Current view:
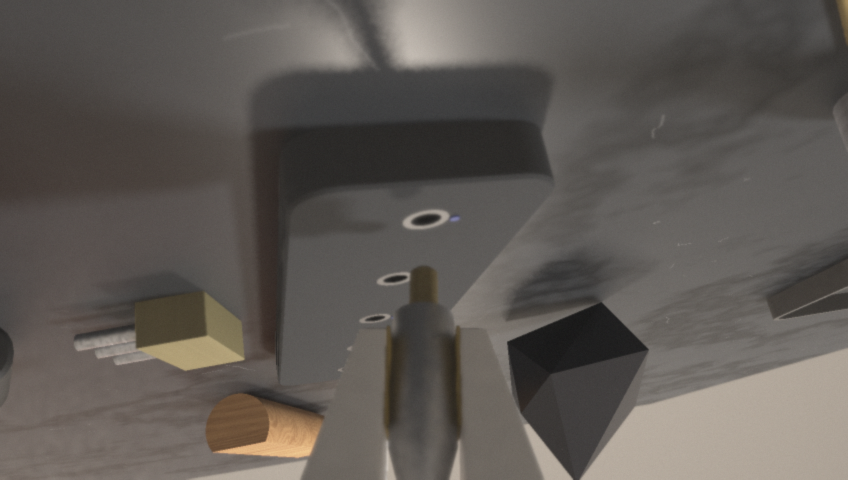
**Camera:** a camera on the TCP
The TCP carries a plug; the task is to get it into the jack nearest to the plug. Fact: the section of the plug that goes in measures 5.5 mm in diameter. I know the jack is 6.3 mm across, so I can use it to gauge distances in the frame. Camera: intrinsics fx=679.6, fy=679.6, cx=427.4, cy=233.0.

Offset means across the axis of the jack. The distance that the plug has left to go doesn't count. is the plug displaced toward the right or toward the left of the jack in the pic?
toward the left
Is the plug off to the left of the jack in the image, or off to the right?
It's off to the left.
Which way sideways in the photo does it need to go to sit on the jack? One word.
right
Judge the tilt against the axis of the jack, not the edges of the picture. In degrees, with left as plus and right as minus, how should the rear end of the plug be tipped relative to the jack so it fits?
-8°
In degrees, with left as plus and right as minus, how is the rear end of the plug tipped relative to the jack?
+8°
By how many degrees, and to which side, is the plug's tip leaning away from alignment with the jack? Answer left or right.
8 degrees, right
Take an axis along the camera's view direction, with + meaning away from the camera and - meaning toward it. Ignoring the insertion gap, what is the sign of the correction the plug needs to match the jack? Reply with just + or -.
-
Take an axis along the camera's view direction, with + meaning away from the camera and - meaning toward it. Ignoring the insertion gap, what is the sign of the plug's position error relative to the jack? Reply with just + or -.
+
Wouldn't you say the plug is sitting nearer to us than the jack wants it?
No
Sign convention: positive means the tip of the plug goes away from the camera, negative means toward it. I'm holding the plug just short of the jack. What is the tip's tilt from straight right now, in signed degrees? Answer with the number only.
19
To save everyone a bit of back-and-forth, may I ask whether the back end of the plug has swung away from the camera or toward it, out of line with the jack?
Toward
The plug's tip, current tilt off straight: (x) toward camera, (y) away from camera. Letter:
y
